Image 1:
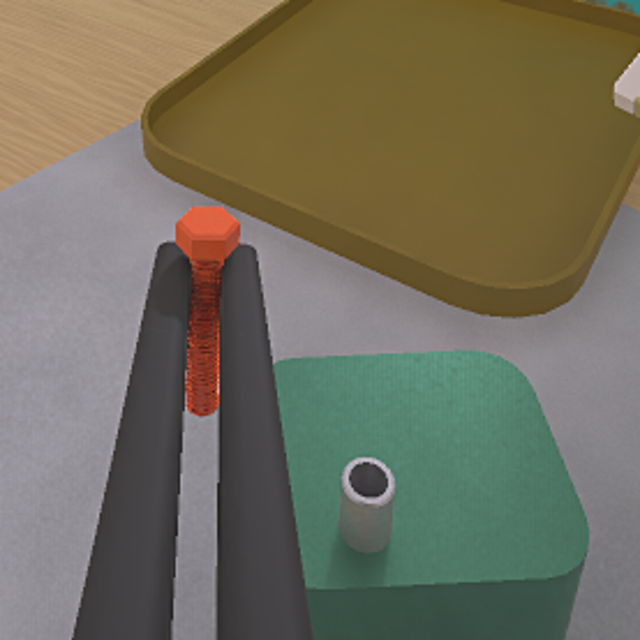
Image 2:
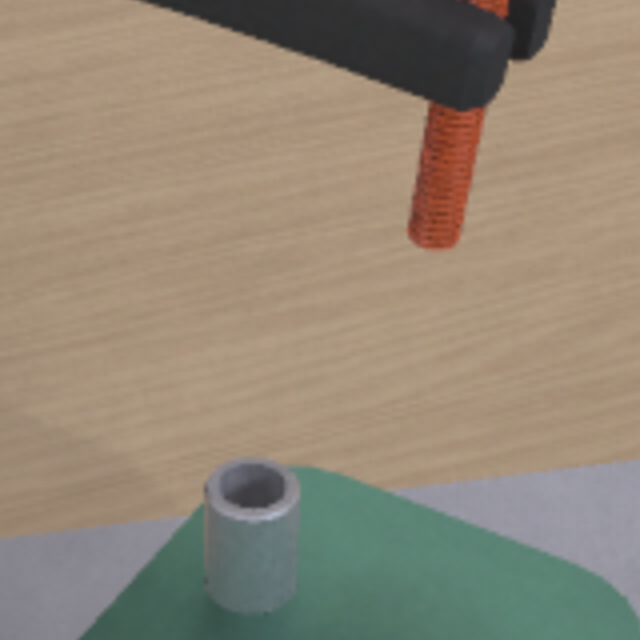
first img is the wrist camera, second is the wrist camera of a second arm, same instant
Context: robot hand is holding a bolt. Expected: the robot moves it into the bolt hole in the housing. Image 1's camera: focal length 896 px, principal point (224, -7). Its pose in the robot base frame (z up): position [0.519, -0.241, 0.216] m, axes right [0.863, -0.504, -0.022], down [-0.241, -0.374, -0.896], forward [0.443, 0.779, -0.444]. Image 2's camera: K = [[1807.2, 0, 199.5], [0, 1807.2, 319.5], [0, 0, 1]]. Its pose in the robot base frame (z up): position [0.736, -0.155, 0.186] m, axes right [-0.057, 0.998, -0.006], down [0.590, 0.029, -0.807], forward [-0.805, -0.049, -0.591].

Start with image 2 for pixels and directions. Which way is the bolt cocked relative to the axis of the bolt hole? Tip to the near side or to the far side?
far side

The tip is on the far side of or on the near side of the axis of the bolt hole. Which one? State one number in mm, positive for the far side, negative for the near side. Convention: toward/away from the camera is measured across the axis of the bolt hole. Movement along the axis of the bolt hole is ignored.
25.0

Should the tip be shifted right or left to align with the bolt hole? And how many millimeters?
17.8 mm left

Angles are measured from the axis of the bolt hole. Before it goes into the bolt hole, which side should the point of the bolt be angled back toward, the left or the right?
It should be angled back toward the right.

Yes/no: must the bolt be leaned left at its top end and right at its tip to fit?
yes

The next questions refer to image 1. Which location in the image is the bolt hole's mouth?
(368, 479)

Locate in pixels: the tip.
(201, 405)

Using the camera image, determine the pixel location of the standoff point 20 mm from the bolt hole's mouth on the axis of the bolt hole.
(374, 405)

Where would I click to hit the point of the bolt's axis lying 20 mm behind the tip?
(204, 314)

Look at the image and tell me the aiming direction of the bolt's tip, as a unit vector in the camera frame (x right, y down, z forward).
[-0.04, 0.94, 0.34]

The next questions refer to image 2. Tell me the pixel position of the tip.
(433, 235)

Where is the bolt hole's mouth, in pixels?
(252, 485)

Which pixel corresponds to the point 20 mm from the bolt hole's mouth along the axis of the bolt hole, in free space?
(254, 331)

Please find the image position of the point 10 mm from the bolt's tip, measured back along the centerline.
(446, 162)

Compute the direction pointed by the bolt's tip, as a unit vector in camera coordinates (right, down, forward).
[-0.06, 0.73, 0.68]

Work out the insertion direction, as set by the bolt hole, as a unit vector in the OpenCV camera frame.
[0.01, 0.81, 0.59]

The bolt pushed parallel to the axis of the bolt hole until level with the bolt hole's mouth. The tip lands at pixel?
(423, 350)

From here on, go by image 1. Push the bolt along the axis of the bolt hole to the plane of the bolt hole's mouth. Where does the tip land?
(204, 462)

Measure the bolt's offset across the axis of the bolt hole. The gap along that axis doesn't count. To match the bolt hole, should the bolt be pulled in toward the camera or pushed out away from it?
Pulled in

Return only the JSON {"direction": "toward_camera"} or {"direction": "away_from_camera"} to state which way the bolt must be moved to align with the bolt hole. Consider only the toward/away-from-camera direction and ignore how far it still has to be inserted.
{"direction": "toward_camera"}
